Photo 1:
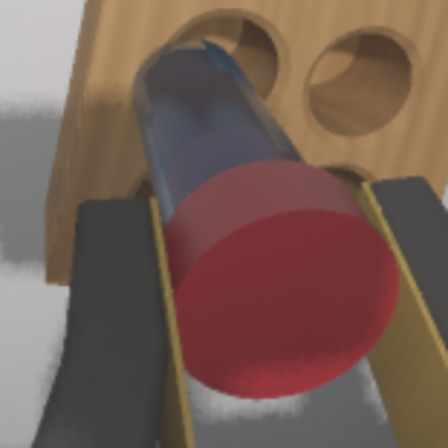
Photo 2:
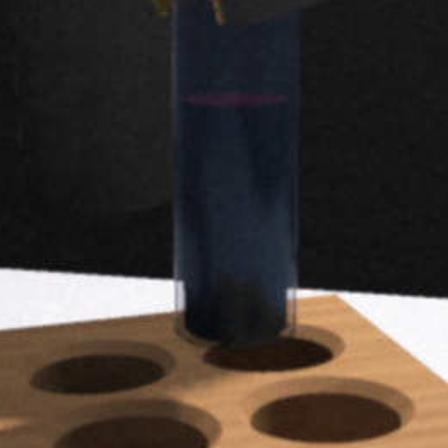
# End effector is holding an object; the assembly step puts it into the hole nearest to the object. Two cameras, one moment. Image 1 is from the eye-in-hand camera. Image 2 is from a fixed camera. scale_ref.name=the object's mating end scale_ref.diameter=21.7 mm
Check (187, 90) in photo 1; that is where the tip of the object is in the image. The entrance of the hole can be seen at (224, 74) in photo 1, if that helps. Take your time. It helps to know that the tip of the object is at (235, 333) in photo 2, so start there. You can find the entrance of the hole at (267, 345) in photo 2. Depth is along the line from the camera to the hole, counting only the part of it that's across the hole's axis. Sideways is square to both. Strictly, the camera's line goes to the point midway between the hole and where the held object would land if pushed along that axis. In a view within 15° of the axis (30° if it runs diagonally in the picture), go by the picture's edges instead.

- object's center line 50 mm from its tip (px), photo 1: (241, 209)
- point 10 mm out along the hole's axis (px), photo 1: (235, 93)
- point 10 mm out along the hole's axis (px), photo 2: (266, 289)
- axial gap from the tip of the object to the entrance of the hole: 0.5 mm
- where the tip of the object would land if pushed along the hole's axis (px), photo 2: (235, 336)
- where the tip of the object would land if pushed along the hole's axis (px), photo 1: (186, 89)
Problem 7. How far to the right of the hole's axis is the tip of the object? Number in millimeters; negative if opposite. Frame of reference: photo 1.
-7.7
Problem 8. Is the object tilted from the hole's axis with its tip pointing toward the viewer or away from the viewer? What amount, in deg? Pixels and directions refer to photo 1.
away, 2 degrees
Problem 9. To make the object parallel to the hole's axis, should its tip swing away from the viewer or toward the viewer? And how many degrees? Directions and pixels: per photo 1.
toward, 2 degrees
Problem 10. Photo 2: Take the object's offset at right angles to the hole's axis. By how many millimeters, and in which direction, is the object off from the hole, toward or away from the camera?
5.3 mm away from the camera
